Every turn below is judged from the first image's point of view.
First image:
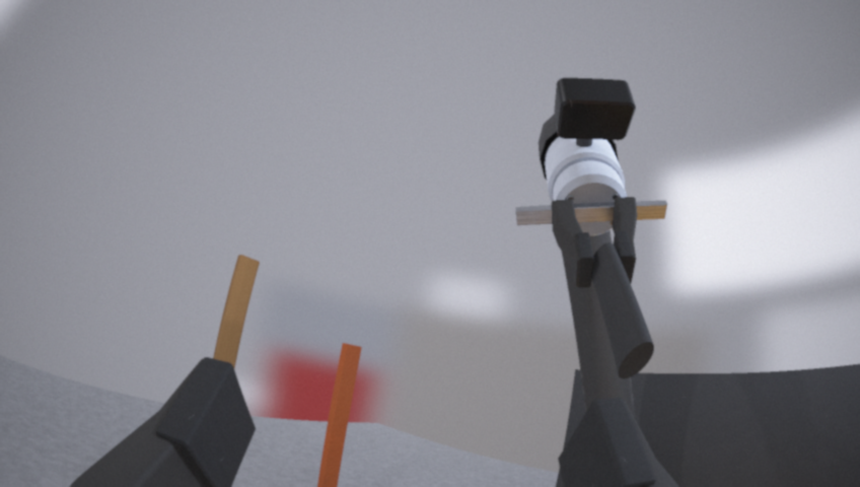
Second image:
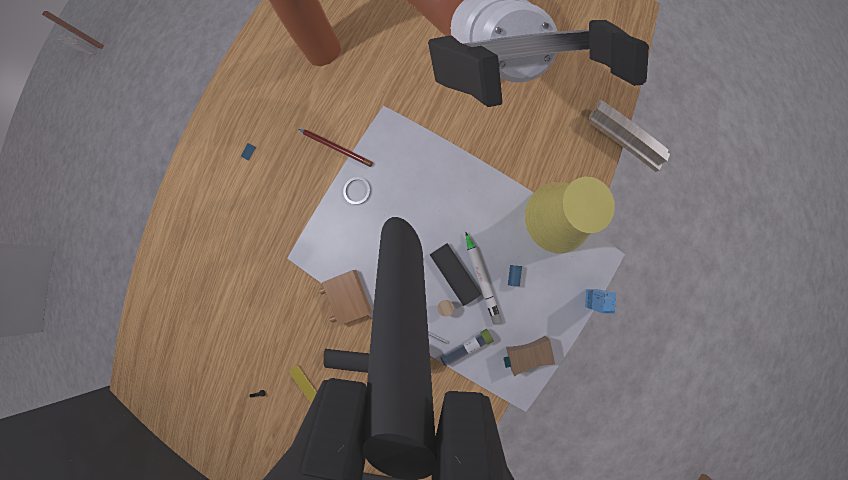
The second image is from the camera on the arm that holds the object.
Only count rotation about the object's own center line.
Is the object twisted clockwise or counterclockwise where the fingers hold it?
Clockwise
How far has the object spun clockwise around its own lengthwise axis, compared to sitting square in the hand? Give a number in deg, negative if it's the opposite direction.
17
